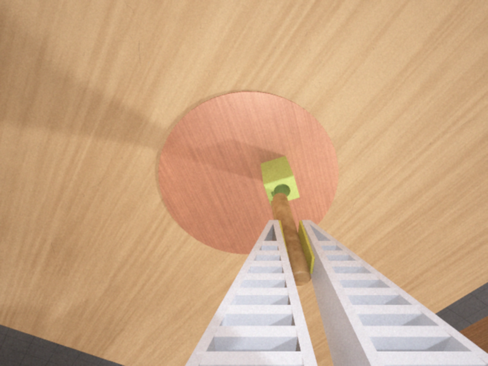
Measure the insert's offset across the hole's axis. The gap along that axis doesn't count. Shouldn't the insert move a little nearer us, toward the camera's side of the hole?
Yes
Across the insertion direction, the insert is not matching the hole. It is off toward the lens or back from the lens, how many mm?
Back from the lens, 3 mm.
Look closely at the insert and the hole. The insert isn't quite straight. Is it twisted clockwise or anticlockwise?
anticlockwise
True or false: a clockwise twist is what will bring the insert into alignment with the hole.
True
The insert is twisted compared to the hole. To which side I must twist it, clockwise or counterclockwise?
Clockwise
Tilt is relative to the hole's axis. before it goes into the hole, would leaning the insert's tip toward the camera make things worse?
yes
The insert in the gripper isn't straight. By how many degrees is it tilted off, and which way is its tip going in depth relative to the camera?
3.3°, tip toward the camera
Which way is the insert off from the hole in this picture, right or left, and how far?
Left, 2 mm
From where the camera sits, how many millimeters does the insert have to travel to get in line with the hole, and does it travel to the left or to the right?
2 mm, to the right
